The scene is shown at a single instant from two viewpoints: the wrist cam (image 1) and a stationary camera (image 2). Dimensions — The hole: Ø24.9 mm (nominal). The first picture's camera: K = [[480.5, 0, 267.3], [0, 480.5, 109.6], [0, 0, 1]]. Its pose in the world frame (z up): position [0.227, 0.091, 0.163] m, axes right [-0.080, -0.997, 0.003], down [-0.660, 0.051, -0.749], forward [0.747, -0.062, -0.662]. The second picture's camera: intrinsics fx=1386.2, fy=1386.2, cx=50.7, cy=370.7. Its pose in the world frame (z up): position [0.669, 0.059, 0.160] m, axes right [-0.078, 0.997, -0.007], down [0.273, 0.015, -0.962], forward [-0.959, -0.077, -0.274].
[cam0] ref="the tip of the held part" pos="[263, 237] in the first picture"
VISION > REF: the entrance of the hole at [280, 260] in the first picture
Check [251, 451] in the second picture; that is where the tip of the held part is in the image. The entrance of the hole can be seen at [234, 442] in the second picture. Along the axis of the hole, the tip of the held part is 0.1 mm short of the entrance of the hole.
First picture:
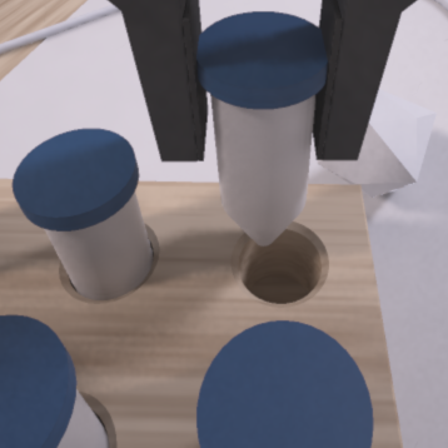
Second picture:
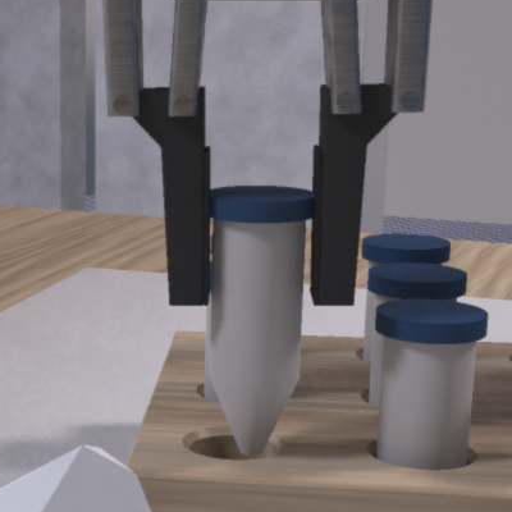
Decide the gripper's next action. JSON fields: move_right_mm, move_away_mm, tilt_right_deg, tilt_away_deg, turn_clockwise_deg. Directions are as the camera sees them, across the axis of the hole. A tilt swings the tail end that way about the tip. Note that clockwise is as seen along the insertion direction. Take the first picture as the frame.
{"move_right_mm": 5.0, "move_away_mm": -7.5, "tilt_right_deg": 0, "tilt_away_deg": 0, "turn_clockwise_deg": 0}
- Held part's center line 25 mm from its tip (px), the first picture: [263, 185]
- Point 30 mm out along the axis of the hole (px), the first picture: [282, 196]
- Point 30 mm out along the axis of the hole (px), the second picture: [237, 337]
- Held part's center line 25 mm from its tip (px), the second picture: [254, 362]
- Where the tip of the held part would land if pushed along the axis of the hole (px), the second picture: [251, 452]
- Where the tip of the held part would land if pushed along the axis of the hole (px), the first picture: [263, 238]
